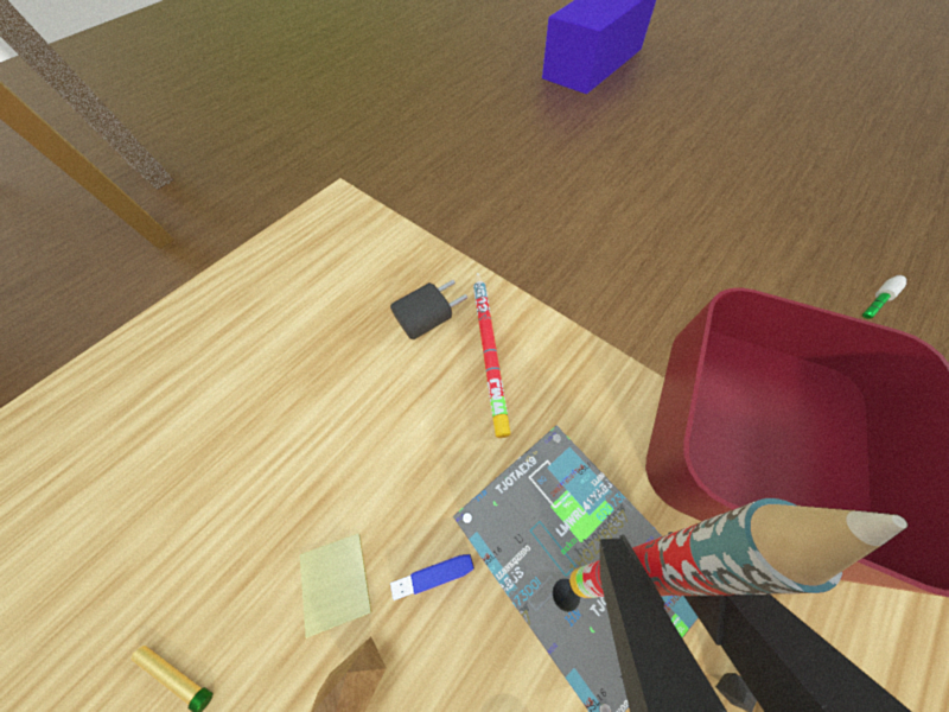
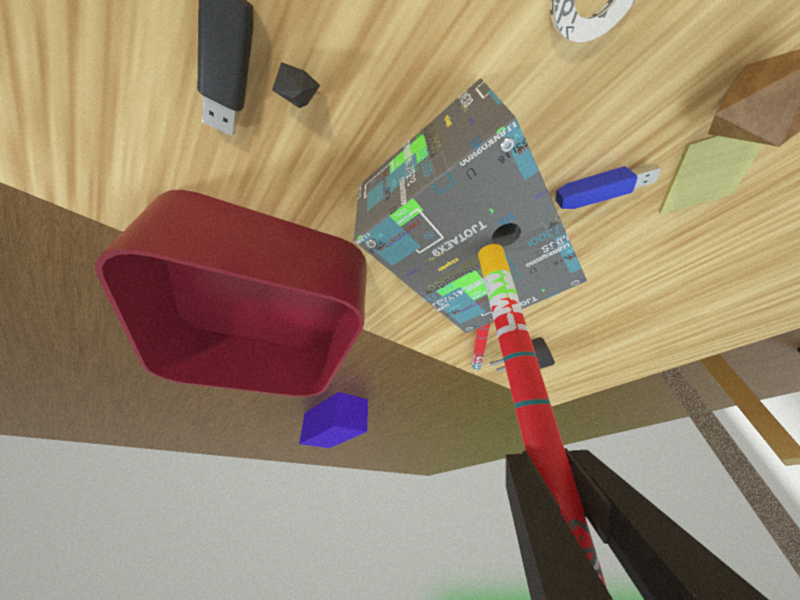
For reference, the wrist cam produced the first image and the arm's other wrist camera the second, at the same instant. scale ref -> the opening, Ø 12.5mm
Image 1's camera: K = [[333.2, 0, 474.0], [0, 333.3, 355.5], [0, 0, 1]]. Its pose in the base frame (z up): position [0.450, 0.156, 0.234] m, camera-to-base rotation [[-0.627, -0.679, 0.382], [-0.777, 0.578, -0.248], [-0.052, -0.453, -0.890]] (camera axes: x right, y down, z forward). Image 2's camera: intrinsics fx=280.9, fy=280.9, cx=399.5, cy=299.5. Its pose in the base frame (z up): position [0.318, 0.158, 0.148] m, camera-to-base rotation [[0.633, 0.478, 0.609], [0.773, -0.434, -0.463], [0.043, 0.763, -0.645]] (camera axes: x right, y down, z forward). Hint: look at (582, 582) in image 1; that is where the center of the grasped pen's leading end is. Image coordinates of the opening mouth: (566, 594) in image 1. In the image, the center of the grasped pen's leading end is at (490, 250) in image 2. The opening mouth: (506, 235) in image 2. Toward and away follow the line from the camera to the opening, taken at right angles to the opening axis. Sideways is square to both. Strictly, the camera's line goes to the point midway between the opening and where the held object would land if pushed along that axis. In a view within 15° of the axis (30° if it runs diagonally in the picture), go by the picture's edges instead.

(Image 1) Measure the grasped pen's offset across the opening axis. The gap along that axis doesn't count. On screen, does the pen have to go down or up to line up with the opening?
Down
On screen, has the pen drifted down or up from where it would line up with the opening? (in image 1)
Up
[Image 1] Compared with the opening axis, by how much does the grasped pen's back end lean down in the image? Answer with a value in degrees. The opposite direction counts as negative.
-9
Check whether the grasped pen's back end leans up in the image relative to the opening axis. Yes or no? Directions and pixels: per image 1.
yes
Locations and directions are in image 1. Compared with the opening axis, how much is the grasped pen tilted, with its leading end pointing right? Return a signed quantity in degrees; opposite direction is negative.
0
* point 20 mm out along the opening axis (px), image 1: (576, 604)
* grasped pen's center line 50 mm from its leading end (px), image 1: (614, 576)
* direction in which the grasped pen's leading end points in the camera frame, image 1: [0.05, 0.59, 0.81]
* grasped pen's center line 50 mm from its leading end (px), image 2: (520, 360)
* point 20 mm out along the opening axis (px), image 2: (520, 266)
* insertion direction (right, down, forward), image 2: [-0.04, -0.76, 0.64]
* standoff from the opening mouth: 3.9 mm
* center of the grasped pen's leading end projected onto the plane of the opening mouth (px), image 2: (487, 245)
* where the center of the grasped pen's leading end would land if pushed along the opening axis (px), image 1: (580, 581)
